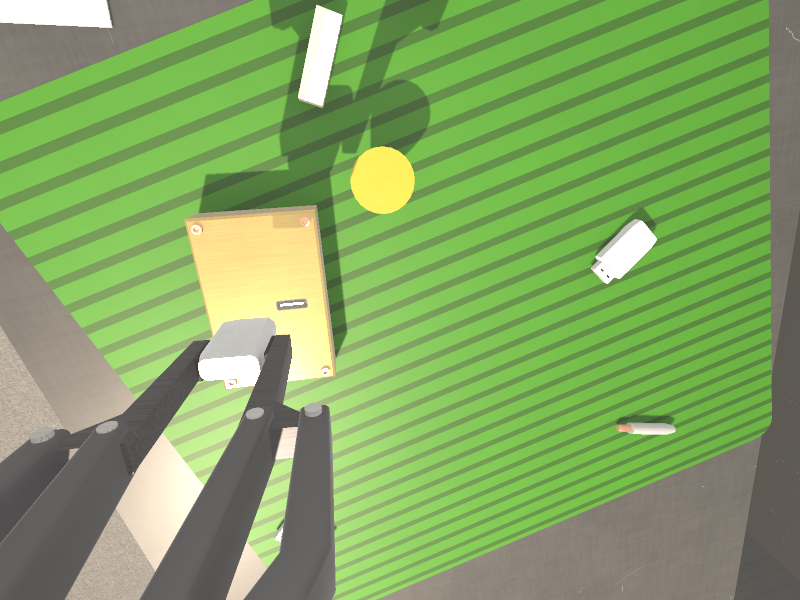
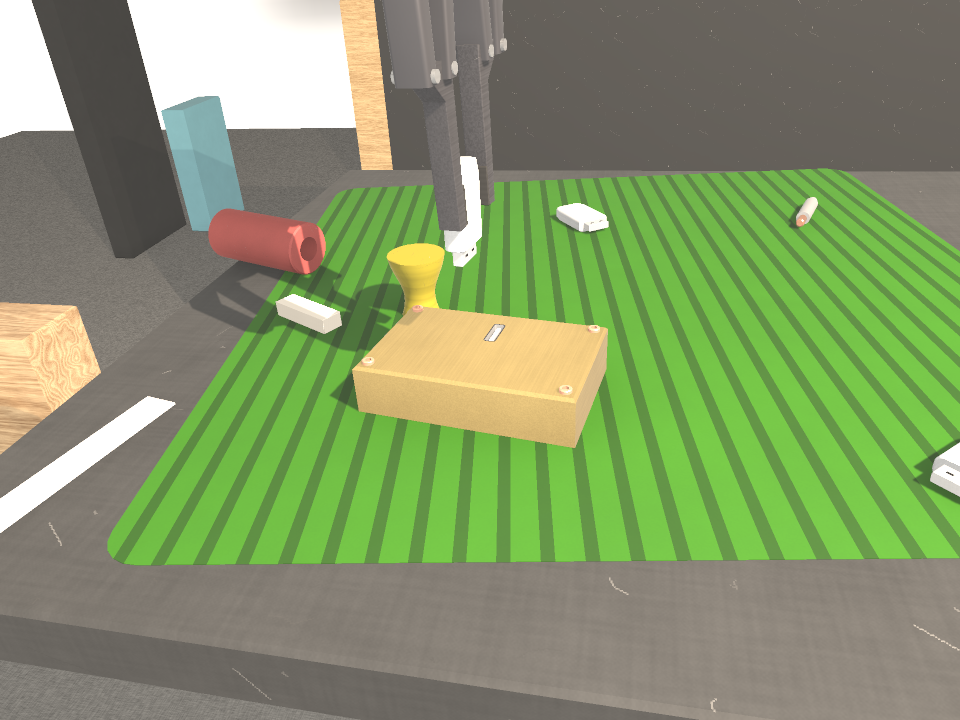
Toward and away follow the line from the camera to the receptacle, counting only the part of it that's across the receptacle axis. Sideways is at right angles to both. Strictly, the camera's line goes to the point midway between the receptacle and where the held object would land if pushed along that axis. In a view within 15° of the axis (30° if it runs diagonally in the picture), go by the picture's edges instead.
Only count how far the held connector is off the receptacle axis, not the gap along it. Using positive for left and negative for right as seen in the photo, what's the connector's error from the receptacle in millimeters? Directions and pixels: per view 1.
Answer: +14.3 mm
